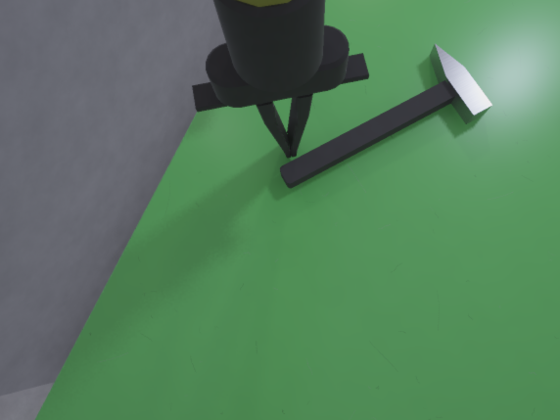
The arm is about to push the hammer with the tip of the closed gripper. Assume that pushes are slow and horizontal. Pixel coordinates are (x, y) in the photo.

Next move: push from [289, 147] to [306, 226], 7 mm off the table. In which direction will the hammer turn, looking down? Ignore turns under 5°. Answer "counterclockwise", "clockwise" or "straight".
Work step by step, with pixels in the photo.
In the photo, it goes mostly down.
The center of mass is at [447, 93].
The push's line passes left of the center of mass.
Pushing down, left of the center of mass, turns it counterclockwise.
Answer: counterclockwise
